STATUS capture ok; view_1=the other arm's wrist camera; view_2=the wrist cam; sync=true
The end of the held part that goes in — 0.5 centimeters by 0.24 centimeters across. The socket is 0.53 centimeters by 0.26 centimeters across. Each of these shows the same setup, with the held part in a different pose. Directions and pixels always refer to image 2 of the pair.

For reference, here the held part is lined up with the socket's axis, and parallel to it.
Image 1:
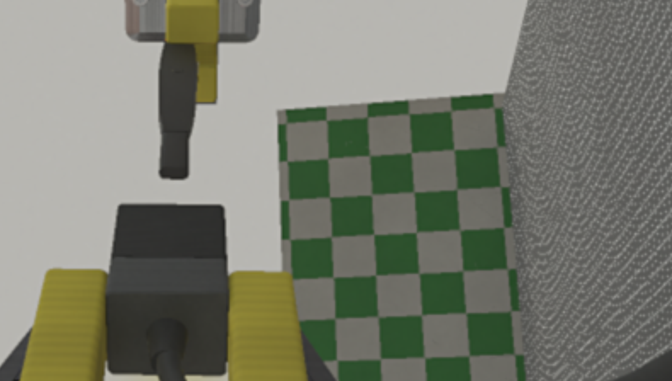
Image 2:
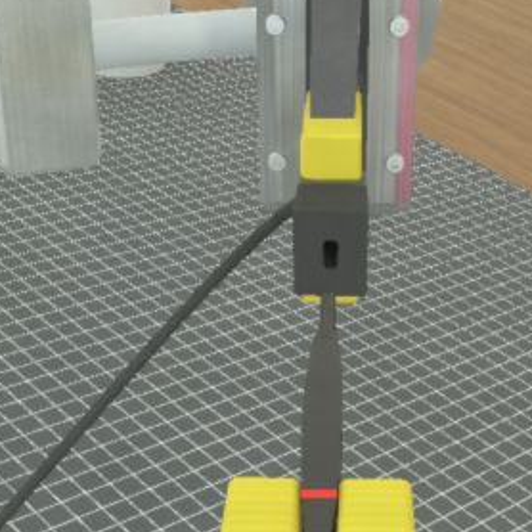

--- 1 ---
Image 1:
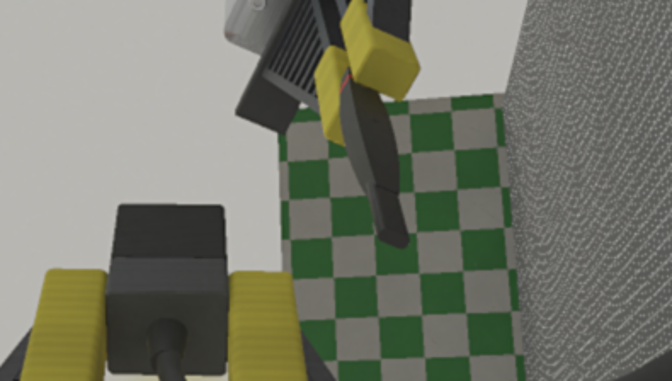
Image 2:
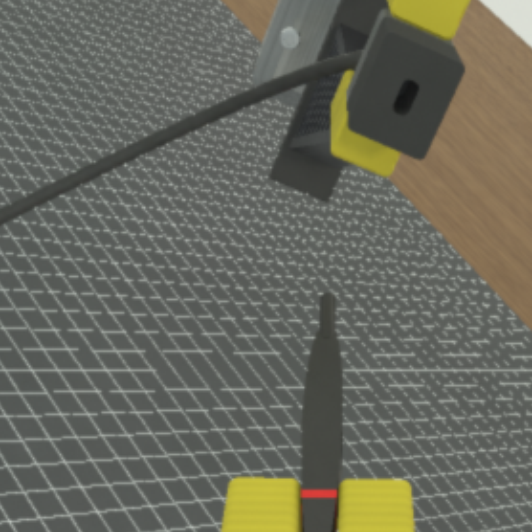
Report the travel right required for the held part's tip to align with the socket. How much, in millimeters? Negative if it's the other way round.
14.3
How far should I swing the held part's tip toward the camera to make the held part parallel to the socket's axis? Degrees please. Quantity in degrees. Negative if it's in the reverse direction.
-2
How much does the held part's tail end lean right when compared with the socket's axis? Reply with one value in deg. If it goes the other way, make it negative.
-1
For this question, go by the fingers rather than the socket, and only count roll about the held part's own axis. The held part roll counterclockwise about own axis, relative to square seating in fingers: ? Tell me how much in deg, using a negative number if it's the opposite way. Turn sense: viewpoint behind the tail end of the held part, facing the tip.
0
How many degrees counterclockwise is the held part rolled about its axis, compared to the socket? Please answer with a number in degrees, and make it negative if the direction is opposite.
23

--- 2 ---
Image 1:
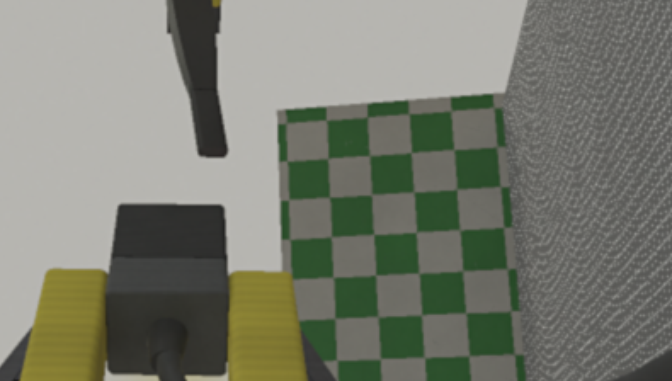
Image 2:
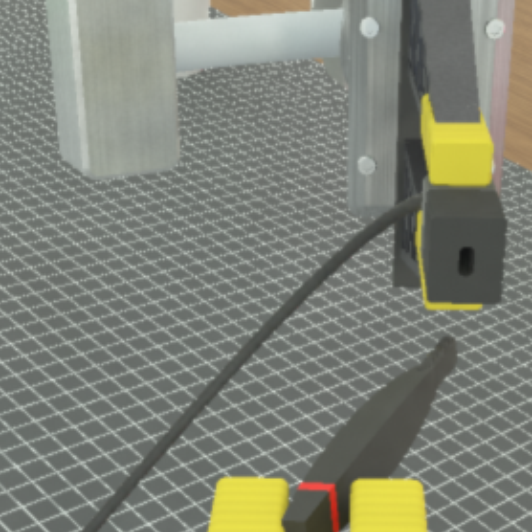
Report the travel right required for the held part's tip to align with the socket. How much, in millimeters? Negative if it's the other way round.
5.4
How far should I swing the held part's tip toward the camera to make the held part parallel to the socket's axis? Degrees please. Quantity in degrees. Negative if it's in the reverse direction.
10
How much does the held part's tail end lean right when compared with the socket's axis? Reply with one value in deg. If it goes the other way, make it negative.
-16
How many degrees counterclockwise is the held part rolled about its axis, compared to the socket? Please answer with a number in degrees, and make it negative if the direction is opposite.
7

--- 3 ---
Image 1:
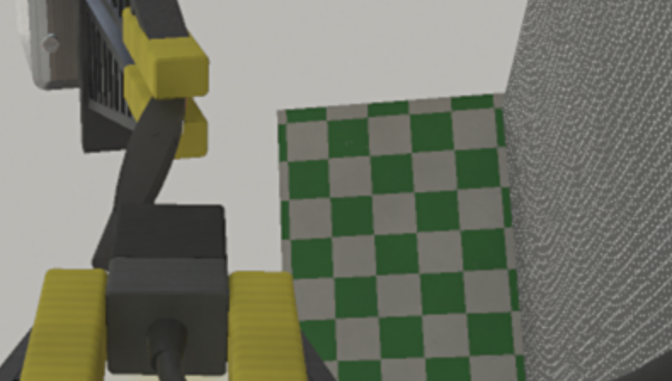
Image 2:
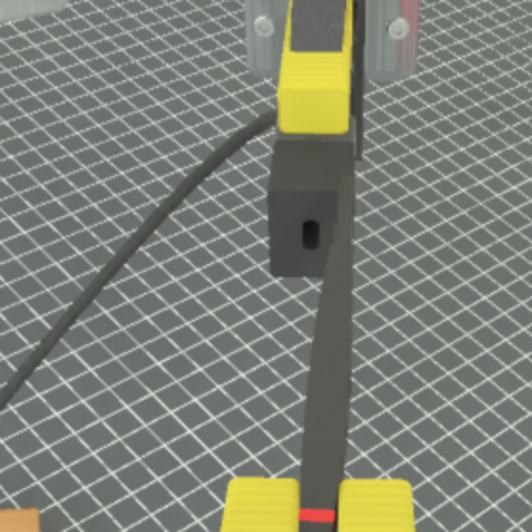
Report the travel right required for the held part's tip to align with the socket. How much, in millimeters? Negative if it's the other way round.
-5.1
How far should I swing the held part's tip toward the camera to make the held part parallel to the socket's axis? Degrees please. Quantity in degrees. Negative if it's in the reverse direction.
-8
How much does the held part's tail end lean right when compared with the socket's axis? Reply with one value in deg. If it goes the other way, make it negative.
-2
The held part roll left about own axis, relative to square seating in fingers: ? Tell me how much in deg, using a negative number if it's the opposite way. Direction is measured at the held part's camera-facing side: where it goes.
0
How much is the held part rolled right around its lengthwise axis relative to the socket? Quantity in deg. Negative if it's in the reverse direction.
0
